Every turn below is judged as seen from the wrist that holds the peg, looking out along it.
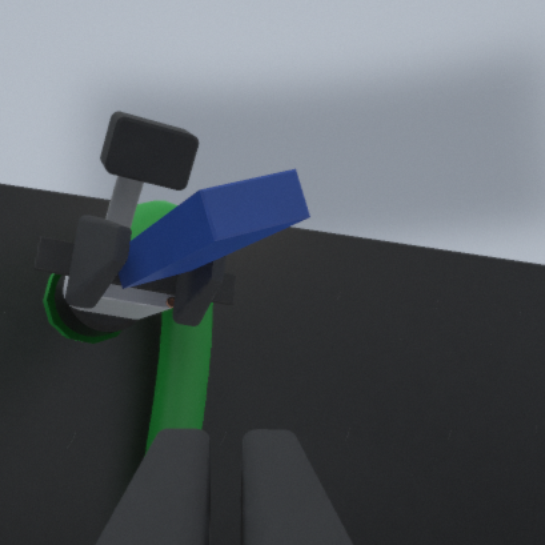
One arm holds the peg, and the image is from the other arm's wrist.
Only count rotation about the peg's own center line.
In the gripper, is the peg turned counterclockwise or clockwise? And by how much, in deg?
clockwise, 24.8 degrees
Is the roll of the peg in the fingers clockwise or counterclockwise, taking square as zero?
clockwise
